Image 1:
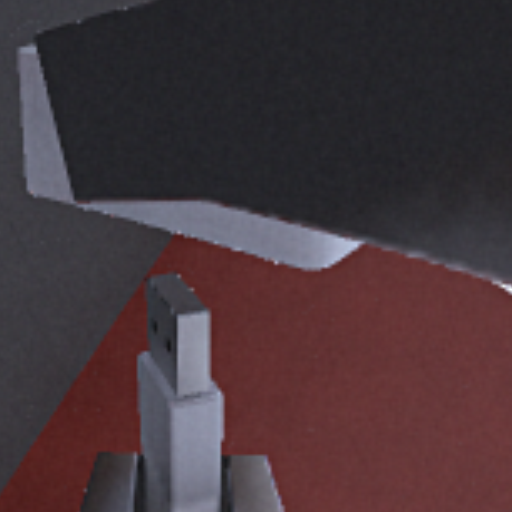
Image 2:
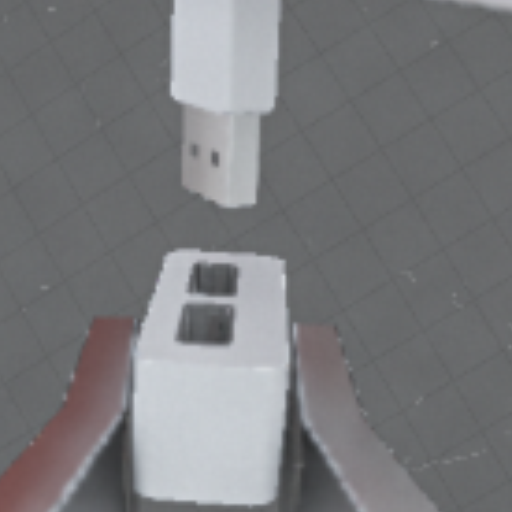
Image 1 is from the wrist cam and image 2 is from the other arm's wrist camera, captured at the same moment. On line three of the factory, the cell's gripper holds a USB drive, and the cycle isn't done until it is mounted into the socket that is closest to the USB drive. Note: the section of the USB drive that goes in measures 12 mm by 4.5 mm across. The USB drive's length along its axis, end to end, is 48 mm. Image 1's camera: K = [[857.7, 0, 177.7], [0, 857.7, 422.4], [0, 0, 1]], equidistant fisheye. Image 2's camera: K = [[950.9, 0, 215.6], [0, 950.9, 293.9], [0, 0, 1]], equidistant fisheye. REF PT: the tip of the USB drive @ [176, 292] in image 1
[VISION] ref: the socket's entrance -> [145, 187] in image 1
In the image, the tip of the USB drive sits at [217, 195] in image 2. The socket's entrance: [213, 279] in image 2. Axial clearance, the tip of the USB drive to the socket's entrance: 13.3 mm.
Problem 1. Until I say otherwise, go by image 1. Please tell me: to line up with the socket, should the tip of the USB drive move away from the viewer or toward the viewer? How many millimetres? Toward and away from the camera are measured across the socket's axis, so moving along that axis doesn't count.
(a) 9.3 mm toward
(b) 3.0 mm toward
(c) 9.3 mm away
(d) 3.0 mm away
d

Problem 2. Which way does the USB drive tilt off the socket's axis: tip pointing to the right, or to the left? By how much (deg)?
Left, 1°

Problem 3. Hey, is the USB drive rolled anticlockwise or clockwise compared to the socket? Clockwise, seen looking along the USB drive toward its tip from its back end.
Anticlockwise

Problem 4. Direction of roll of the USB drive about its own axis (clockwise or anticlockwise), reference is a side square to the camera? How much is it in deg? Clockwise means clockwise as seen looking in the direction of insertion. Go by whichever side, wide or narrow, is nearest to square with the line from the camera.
Clockwise, 20°

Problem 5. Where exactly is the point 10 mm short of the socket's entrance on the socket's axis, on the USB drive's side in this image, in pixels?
[146, 260]

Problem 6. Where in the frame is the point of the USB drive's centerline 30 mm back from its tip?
[180, 476]

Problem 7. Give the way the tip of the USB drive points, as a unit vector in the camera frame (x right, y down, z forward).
[-0.02, -0.82, -0.58]

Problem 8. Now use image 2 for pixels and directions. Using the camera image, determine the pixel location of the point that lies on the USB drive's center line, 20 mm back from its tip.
[223, 42]

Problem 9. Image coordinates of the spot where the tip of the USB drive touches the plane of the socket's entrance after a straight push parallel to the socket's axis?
[212, 290]

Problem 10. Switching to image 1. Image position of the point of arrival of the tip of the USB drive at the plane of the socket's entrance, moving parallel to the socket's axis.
[176, 195]
